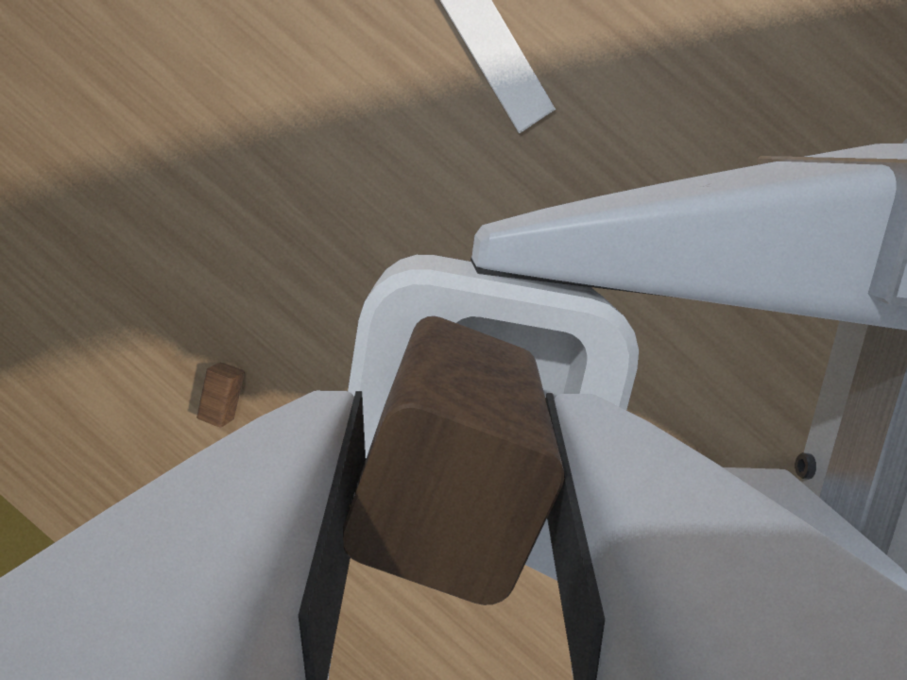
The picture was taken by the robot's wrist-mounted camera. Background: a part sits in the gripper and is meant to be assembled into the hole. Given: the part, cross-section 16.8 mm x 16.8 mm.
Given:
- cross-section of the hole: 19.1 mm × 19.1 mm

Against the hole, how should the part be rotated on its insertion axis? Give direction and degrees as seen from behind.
Anticlockwise 11°
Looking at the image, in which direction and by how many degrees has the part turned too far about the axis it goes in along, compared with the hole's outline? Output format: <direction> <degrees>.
clockwise 11
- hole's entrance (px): [507, 392]
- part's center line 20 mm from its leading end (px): [454, 456]
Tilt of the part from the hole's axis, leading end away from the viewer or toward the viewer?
toward
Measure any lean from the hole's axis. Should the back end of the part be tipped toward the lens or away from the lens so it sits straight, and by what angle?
Toward the lens, 2°
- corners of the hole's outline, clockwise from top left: [450, 311], [593, 336], [561, 468], [425, 445]
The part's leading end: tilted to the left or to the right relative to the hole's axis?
right
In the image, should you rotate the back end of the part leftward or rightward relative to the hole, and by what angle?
Rightward, 2°
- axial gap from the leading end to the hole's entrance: 2.4 mm
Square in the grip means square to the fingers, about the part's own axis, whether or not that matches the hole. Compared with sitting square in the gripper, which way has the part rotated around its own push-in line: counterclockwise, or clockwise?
It has rotated clockwise, by 20 degrees.
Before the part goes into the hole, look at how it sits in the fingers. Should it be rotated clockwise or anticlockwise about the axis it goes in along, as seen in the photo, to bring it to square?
It should be rotated anticlockwise.
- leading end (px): [458, 389]
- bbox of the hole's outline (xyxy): [425, 311, 593, 468]
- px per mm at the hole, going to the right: 7.4
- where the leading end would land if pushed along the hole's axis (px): [458, 384]
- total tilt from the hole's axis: 3 deg
